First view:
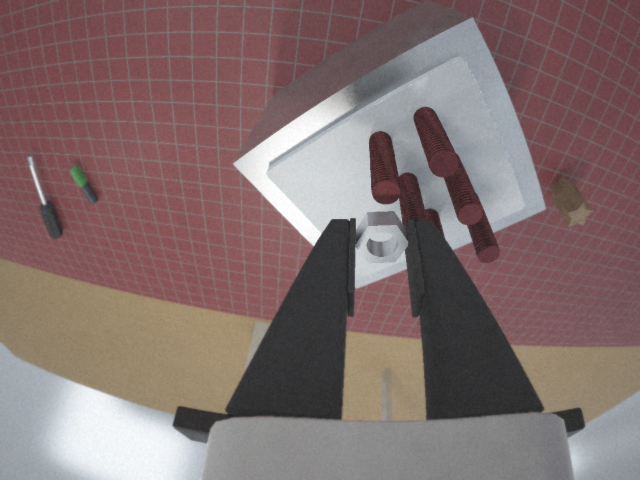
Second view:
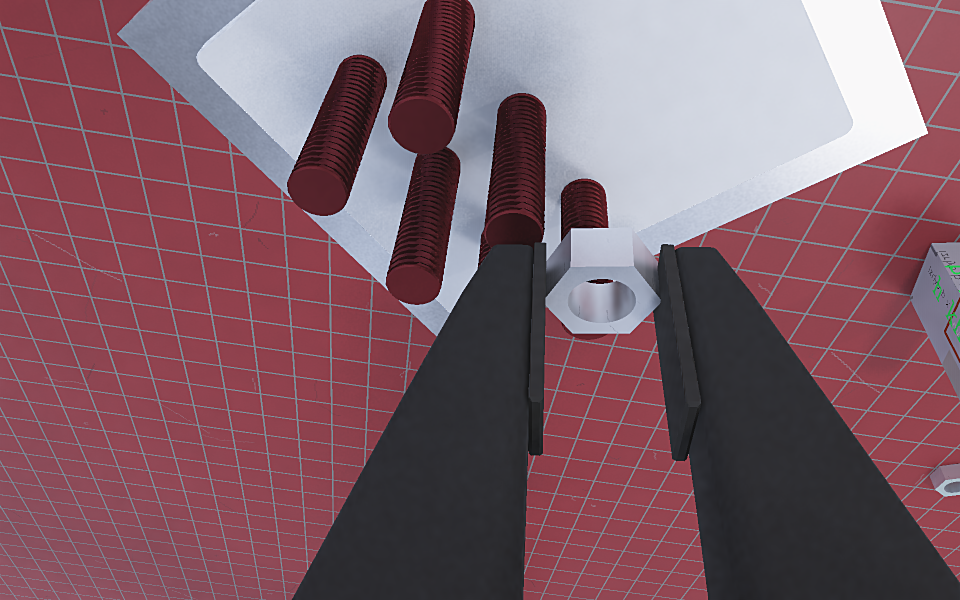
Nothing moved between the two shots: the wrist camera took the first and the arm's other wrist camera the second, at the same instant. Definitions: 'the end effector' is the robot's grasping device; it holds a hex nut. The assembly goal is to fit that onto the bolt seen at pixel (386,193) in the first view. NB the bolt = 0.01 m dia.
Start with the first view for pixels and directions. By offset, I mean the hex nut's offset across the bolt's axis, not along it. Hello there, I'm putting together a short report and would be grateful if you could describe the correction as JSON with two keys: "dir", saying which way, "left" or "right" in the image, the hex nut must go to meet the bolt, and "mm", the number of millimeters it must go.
{"dir": "right", "mm": 3}

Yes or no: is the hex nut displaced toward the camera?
No

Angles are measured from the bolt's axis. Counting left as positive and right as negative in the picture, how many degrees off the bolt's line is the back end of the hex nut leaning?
-2°

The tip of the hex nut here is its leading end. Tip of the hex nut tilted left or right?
Left

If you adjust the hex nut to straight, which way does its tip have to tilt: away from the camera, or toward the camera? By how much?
Toward the camera, 5 degrees

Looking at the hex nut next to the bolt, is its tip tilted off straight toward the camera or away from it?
Its tip is tilted off away from the camera.

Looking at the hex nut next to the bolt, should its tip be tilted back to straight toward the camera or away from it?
Its tip should be tilted back toward the camera.
